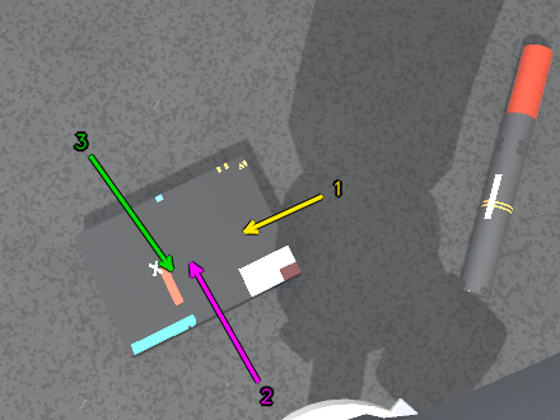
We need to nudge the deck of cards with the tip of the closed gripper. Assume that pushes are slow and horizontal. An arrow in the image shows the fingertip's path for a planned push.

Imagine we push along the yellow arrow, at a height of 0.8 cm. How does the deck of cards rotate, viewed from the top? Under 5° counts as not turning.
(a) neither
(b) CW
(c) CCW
a

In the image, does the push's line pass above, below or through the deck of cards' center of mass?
Through it

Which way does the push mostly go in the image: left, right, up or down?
left
